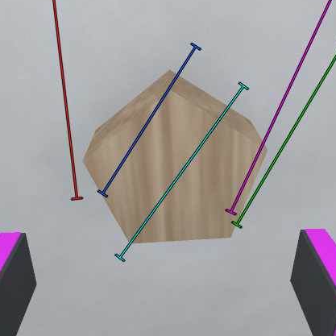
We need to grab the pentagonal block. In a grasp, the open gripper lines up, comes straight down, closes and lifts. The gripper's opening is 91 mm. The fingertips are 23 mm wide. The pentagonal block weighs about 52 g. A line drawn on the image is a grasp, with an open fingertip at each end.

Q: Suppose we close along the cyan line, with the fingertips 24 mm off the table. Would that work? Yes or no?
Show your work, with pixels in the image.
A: Open fingertips: [119, 257] and [243, 86]
Way in: clear.
The fingers overlap it by 5 mm from their tips.
Width at the pads: 63 mm
Once gripped, the pads press on it head-on.
Weight: about 52 g
Center of mass: [175, 163], 2 mm horizontally from the middle of where it's gripped
The pads can hold that.
Answer: Yes
